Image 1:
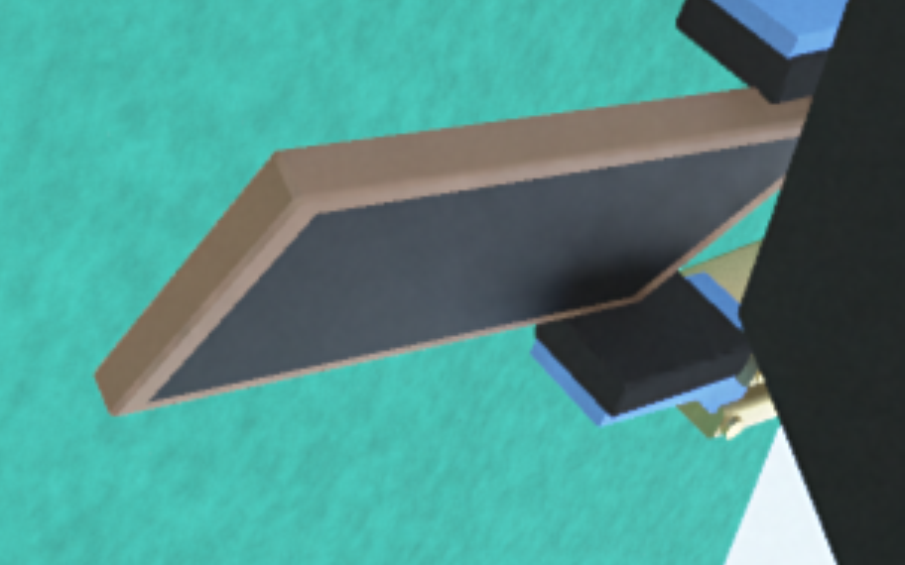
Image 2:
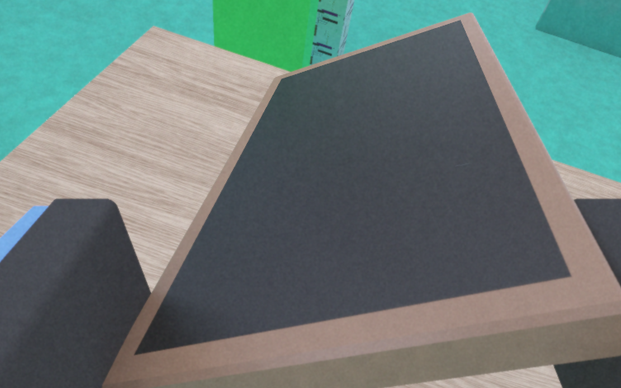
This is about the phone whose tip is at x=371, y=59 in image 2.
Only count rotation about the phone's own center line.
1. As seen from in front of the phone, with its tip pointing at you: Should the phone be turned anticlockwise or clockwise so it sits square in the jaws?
Anticlockwise
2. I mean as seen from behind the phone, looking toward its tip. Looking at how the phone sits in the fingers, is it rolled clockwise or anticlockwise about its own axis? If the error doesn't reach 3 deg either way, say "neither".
Anticlockwise
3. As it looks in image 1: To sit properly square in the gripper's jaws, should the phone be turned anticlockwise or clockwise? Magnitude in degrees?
Anticlockwise, 19 deg
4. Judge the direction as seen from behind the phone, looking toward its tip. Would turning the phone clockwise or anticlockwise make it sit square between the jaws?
Clockwise
